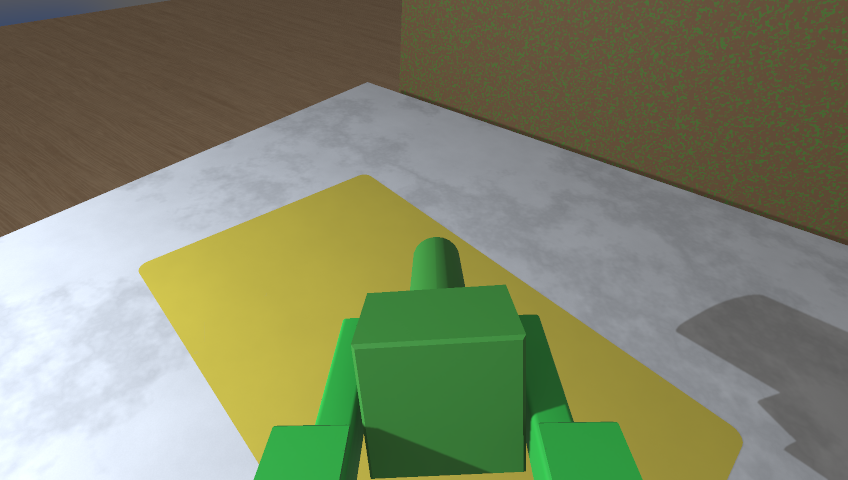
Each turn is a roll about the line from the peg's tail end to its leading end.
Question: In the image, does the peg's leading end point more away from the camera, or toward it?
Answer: Away
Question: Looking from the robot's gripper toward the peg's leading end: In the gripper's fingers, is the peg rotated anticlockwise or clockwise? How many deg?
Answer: Anticlockwise, 2°
